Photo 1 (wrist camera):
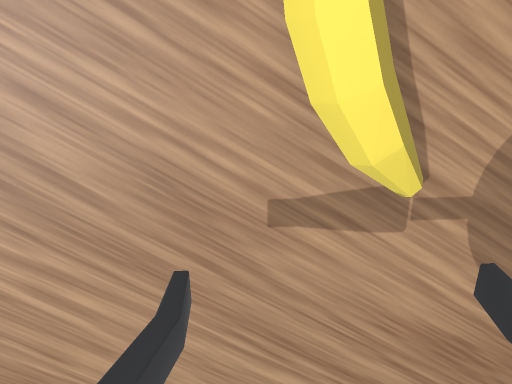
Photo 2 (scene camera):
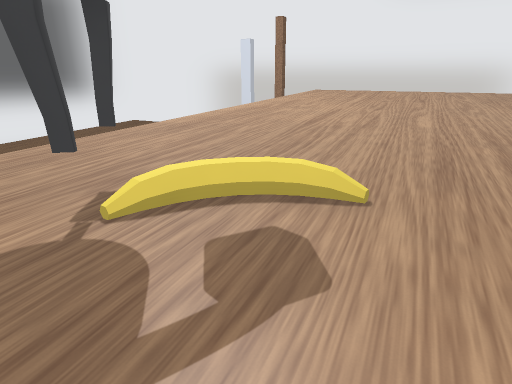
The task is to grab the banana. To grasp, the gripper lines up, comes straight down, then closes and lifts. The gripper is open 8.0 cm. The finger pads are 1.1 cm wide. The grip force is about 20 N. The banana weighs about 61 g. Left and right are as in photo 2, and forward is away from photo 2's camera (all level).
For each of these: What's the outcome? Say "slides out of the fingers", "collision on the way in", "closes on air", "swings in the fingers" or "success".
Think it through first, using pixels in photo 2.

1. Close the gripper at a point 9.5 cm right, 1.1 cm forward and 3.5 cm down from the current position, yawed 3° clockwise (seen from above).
Open fingertips: (239, 167) and (245, 204)
Their height above the table: 0.8 cm
Way in: clear.
The fingers overlap it by 1.6 cm from their tips.
Width at the pads: 2.7 cm
Once gripped, the pads press on it head-on.
Weight: about 61 g
Center of mass: (238, 180), 0.8 cm horizontally from the middle of where it's gripped
The pads can hold that.
Answer: success
